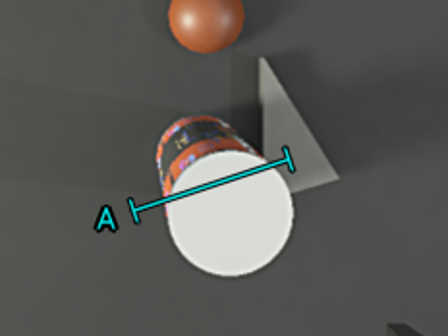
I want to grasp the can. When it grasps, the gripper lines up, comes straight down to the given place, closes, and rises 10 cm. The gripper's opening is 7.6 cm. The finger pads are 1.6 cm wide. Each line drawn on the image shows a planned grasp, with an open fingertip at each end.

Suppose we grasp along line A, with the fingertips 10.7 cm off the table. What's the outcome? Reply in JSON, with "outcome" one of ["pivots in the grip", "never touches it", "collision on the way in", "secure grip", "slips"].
{"outcome": "secure grip"}
